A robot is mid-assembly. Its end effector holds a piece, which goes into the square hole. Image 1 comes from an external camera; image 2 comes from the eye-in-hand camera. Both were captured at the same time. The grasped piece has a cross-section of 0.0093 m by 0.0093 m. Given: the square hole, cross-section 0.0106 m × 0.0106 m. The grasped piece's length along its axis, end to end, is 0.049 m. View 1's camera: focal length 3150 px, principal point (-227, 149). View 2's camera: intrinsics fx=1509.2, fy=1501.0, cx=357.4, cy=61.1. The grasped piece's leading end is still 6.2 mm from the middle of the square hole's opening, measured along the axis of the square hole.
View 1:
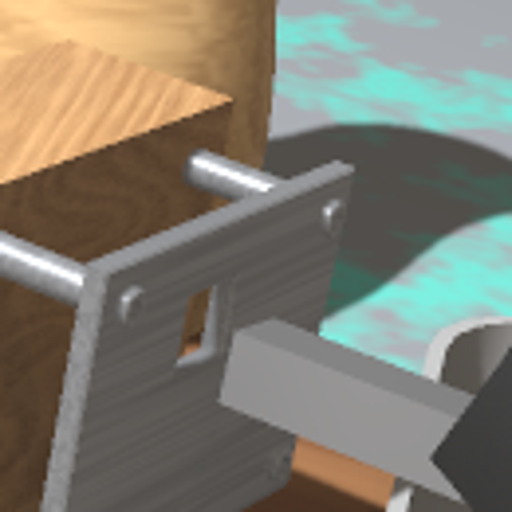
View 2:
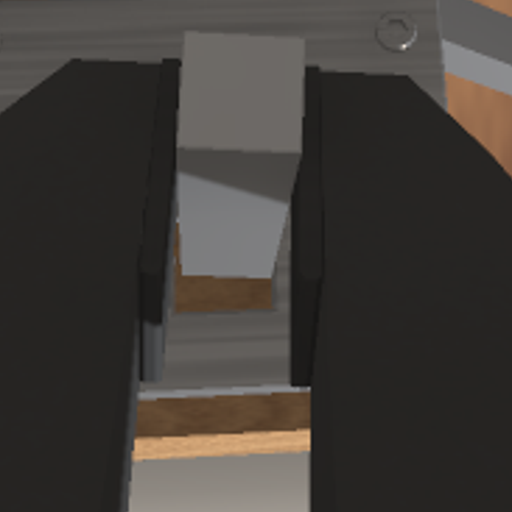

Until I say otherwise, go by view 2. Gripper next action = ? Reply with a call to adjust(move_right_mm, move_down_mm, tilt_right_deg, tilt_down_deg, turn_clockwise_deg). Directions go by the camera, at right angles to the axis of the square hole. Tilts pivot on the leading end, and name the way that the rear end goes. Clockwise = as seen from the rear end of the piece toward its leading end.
adjust(-0.5, 1.6, 0, -1, -5)

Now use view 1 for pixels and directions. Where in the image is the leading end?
(245, 359)

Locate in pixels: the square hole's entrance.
(206, 328)

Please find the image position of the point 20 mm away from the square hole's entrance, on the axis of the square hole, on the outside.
(350, 387)

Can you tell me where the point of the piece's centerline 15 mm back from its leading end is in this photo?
(354, 403)

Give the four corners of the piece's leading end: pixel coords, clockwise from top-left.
(233, 330), (272, 317), (256, 388), (217, 402)

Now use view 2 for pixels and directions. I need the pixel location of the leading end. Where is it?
(228, 233)

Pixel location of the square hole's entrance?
(222, 261)

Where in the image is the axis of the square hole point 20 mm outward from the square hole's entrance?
(225, 216)

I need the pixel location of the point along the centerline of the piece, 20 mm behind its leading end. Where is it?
(232, 186)

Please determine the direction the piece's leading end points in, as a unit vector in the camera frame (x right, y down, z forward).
[-0.10, 0.33, 0.94]

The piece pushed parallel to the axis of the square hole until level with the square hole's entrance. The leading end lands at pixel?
(227, 246)

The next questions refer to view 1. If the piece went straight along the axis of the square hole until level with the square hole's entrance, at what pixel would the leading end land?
(201, 341)
